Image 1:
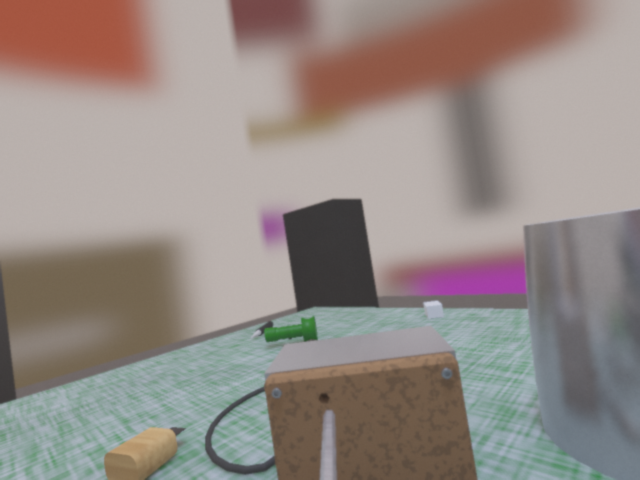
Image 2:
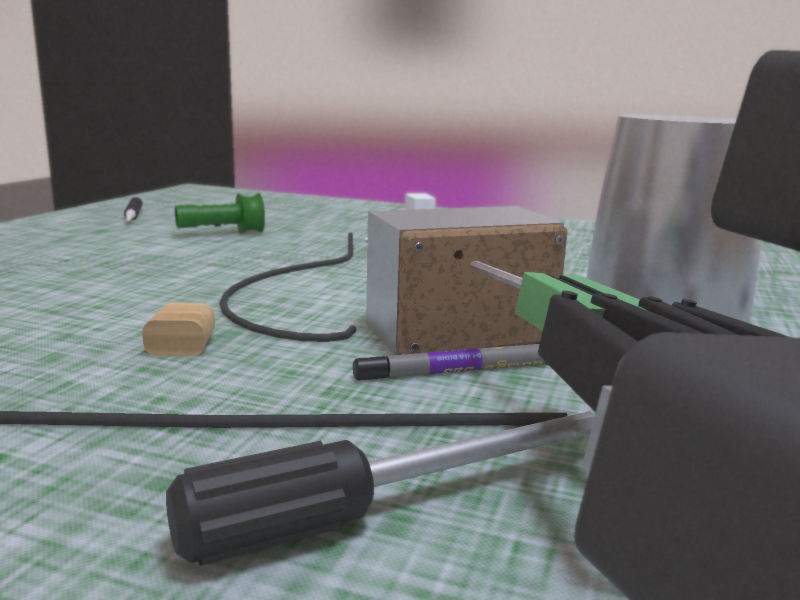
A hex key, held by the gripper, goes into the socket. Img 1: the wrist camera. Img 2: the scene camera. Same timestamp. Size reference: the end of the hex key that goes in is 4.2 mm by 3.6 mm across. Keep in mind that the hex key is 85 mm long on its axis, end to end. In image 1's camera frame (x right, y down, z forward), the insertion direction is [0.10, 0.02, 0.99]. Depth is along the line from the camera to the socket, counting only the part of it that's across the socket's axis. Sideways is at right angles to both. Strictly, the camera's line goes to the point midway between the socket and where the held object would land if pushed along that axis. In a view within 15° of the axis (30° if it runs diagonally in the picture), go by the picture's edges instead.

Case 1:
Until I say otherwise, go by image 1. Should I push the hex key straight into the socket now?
Not yet. Tilt the hex key's back end 3° left and 4° away from the camera, pivoting on its tip. Roll it 9° counterclockwise, as seen from its back end. Shift the hex key 0.30 cm left and 0.10 cm toward the camera. Then push it straight in.
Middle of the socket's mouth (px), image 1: (324, 398)
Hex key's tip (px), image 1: (329, 415)
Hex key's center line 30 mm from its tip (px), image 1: (328, 461)
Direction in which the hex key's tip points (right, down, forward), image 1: [0.03, 0.08, 1.00]
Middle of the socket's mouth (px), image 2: (458, 255)
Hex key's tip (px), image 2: (474, 264)
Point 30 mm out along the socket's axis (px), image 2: (490, 273)
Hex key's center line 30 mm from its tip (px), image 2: (513, 280)
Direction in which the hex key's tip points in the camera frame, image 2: [-0.42, -0.24, 0.88]
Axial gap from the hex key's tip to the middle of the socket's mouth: 1.01 cm
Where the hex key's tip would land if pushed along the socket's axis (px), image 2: (463, 259)
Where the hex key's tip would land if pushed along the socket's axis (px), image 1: (331, 402)

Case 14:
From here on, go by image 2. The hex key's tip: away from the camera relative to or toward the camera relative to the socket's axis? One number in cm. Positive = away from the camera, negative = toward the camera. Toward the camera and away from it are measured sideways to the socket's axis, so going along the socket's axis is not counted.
+0.32

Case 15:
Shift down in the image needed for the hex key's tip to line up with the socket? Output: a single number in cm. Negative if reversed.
-0.04
